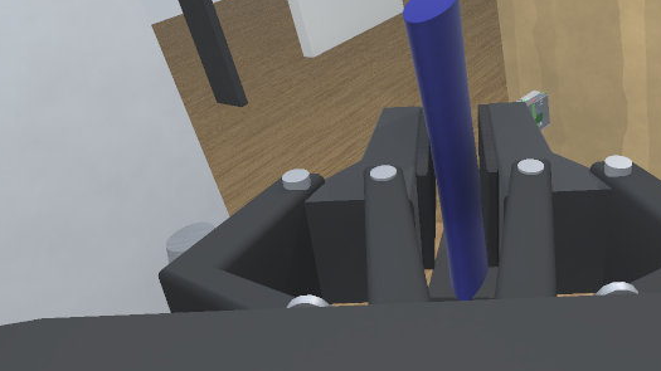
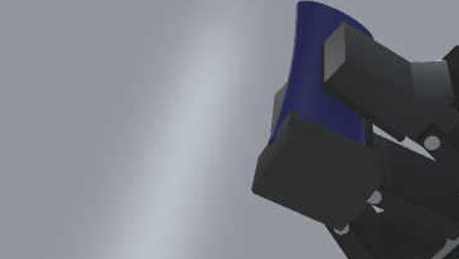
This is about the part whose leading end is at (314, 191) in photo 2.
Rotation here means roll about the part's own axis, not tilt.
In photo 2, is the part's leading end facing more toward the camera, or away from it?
Toward

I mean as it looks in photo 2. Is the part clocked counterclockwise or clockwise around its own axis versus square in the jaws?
Counterclockwise

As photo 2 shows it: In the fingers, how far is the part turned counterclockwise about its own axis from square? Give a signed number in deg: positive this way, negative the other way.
9
